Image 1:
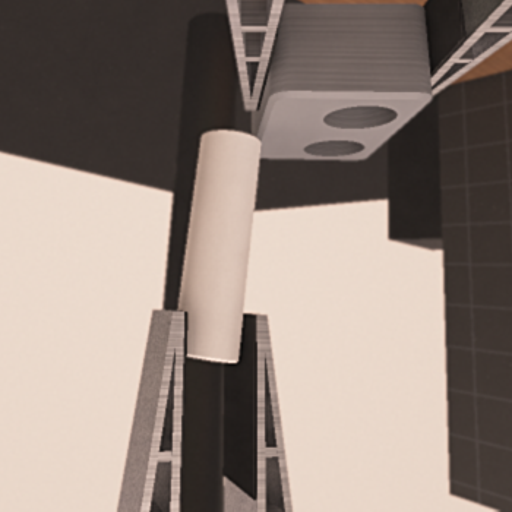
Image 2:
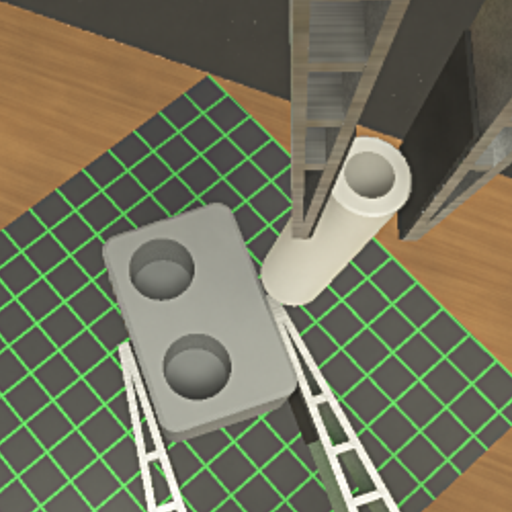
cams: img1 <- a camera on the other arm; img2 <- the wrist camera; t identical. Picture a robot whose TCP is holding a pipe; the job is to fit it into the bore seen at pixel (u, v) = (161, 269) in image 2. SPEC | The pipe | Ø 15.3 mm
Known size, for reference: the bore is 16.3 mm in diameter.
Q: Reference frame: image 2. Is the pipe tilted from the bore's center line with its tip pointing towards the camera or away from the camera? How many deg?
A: 1° towards
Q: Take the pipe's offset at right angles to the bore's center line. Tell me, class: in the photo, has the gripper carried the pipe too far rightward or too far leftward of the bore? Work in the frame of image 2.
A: It has carried it too far rightward.
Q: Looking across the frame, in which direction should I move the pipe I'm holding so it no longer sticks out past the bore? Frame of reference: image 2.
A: To the left.
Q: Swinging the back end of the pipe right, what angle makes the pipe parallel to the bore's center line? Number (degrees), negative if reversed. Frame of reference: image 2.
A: -6
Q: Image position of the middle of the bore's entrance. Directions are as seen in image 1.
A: (333, 148)
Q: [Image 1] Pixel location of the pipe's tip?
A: (230, 141)
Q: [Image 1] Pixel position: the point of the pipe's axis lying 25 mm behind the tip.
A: (219, 236)
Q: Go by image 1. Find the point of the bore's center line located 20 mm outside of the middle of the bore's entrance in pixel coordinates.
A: (336, 220)
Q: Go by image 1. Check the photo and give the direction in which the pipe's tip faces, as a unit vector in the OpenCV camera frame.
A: [0.15, -0.95, 0.27]
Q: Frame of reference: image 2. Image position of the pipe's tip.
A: (292, 275)
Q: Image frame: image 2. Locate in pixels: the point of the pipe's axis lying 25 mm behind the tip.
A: (322, 236)
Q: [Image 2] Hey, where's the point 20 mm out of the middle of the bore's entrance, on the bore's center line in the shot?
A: (159, 239)
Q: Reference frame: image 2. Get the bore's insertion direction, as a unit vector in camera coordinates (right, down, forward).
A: [0.06, 0.26, 0.96]
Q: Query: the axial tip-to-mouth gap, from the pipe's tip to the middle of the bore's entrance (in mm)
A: 2.1
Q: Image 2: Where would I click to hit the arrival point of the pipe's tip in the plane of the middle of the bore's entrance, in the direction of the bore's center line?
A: (291, 278)
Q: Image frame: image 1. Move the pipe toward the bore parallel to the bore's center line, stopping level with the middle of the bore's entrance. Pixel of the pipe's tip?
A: (231, 133)
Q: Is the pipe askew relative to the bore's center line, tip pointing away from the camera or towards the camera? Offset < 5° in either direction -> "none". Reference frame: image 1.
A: none
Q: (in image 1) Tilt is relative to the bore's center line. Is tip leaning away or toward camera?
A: away
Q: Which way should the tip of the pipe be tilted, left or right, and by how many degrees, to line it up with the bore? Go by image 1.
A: Left, 6 degrees
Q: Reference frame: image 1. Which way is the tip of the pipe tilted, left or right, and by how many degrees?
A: Right, 6 degrees
